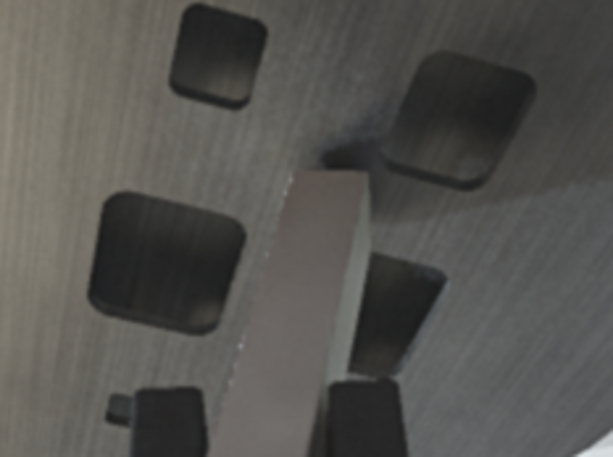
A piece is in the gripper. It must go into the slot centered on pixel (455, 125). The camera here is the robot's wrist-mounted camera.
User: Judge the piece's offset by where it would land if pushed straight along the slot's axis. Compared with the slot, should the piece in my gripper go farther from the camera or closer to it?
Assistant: It should go closer to the camera.

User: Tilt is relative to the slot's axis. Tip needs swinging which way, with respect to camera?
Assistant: Toward the camera.

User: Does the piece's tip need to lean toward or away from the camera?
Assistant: It needs to lean toward the camera.

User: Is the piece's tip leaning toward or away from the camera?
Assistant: It's leaning away from the camera.

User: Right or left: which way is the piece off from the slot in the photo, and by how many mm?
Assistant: Left, 22 mm

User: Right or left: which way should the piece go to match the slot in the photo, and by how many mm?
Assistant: Right, 22 mm

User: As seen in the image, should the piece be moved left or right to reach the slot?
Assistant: Right

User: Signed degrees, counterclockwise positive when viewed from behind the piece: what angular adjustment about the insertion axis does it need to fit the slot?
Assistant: -22

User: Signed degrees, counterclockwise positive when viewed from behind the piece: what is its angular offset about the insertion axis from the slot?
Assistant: +22

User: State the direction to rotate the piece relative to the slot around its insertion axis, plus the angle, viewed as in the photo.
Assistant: clockwise, 22°

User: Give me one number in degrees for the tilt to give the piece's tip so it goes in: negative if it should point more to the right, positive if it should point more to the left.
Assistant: +7°
